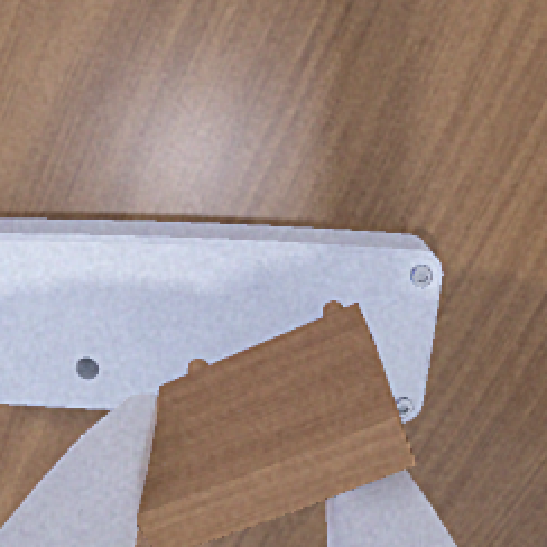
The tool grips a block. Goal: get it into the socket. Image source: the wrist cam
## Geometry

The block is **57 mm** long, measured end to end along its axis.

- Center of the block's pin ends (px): (264, 338)
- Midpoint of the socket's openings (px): (154, 371)
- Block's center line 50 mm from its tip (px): (270, 468)
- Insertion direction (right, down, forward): [0.07, -0.42, 0.91]
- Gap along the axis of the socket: 9.1 mm
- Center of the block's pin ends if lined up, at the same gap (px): (149, 388)
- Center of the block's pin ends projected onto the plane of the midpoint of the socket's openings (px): (263, 323)
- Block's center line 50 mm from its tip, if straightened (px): (271, 457)

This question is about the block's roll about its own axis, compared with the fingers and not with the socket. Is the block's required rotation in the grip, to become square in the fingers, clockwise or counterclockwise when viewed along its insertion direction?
Clockwise

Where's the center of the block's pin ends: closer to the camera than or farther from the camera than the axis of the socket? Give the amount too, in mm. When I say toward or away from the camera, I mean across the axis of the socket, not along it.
Closer, 15.5 mm

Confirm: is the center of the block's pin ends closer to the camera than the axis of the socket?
Yes

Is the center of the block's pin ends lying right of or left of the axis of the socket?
Right

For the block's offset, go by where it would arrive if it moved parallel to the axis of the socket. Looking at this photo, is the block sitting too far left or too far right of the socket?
It's sitting too far right.

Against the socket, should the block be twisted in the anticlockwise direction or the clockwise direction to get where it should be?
clockwise
